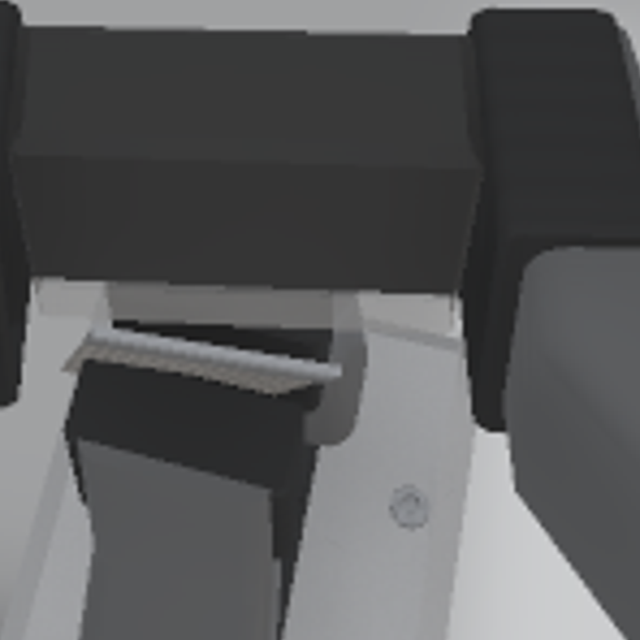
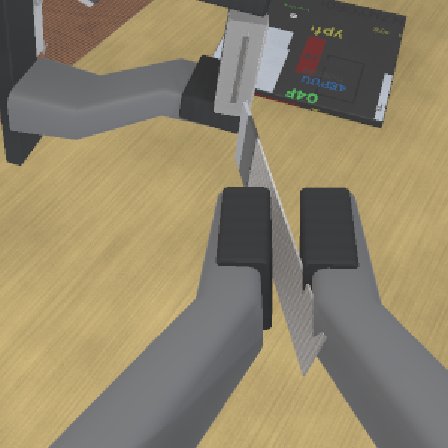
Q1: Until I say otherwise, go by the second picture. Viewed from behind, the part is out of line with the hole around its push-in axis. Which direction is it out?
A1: Counterclockwise
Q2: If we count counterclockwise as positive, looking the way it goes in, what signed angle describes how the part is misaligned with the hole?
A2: 4.4°
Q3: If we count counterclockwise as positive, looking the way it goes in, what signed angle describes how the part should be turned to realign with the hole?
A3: -4.4°
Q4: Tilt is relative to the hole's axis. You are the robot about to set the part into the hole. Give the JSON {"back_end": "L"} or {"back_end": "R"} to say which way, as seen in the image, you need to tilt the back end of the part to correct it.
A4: {"back_end": "L"}
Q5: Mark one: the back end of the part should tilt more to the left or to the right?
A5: left
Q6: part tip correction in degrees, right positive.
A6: 18.1
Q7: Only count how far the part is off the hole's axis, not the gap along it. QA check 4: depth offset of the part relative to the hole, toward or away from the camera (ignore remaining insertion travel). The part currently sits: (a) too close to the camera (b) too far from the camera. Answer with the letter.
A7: b
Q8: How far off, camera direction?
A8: 2.2 mm too far from the camera.
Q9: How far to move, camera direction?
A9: 2.2 mm toward the camera.
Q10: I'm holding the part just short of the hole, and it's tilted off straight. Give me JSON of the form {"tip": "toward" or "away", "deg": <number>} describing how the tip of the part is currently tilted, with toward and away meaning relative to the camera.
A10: {"tip": "toward", "deg": 10.6}
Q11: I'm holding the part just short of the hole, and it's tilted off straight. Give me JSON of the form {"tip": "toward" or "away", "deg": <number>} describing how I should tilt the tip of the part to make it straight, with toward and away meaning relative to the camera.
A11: {"tip": "away", "deg": 10.6}
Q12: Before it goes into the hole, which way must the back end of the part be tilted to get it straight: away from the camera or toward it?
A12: The back end must be tilted 10.6° toward the camera.
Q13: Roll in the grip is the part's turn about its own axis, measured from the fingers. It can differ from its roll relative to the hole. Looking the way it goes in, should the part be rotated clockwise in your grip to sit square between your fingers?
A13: No
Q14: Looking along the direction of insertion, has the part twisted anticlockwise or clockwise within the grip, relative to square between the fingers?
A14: clockwise
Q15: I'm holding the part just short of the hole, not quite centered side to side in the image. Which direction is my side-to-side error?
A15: Rightward.
